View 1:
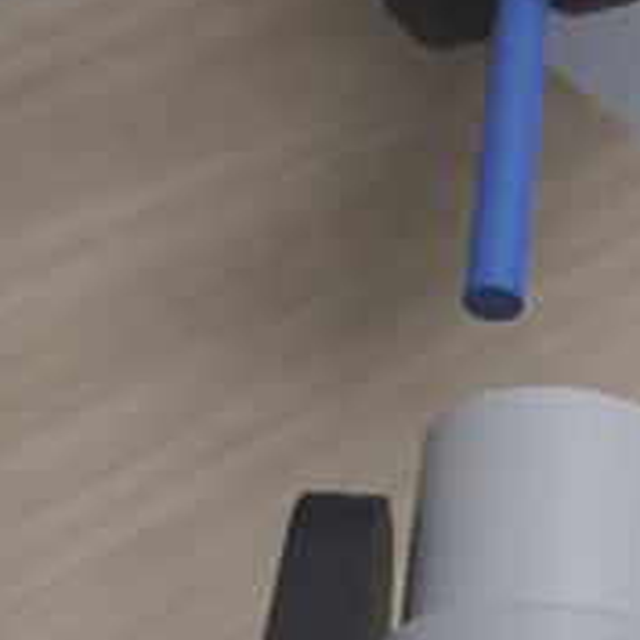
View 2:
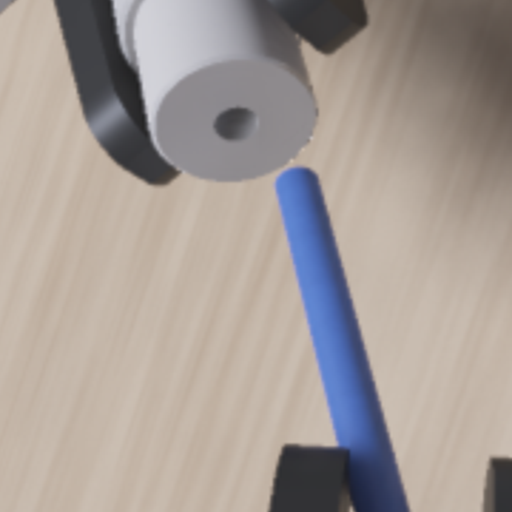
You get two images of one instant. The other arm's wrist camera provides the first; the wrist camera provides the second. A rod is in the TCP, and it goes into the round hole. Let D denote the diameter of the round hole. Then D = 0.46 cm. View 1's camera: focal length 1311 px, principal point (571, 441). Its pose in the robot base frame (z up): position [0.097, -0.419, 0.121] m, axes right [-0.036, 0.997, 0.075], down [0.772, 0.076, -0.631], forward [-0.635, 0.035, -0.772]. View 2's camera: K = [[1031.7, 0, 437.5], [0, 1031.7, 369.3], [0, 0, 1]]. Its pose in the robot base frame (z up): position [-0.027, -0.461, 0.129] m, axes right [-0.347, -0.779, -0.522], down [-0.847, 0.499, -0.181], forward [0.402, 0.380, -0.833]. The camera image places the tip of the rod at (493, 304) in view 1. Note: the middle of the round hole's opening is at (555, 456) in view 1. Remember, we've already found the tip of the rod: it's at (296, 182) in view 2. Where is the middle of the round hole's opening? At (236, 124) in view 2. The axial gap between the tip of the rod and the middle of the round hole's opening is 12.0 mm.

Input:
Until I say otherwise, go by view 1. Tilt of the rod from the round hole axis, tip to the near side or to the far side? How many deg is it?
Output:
far side, 1°
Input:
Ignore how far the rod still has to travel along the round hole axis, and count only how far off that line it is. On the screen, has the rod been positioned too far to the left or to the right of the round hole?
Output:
It has been positioned too far to the left.
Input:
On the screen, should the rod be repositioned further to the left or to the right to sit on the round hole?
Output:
It should be repositioned further to the right.
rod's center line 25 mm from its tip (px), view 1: (518, 45)
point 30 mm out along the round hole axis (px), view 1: (576, 115)
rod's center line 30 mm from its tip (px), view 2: (366, 451)
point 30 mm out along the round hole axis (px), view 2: (293, 360)
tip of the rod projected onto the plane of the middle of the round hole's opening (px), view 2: (273, 97)
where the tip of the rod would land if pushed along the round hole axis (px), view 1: (479, 454)
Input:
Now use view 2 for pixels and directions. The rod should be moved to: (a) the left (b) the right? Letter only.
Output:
a
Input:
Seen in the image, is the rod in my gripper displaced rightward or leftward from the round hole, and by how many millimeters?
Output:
Rightward, 4.3 mm
